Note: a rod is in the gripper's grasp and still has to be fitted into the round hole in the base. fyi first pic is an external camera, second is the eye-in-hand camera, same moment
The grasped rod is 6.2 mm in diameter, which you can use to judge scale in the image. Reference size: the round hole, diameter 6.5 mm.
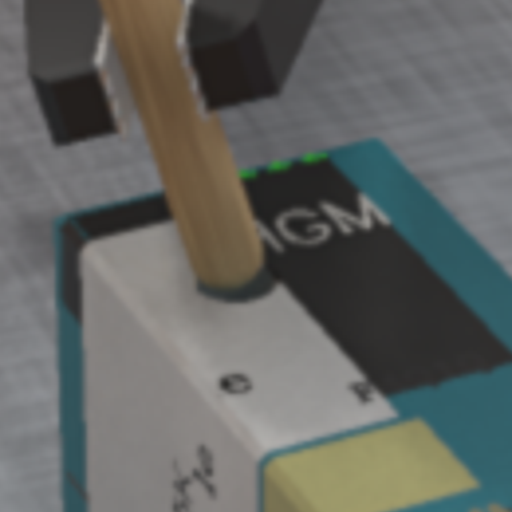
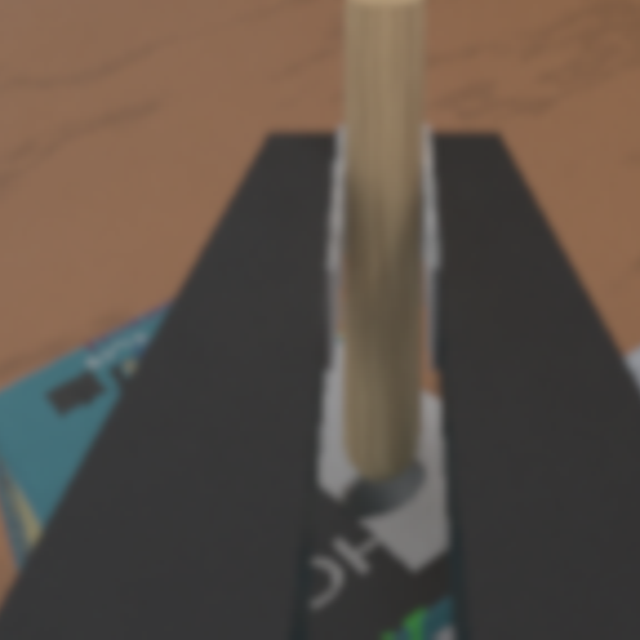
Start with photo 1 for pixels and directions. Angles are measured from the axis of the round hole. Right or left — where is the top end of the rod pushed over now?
It is pushed over to the left.

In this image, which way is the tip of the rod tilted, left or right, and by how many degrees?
Right, 16 degrees

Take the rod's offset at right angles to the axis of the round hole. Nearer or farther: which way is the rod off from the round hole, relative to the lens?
Nearer

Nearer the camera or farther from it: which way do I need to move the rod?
Farther from it.

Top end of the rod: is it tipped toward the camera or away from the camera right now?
away

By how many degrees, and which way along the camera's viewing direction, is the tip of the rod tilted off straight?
5° toward the camera
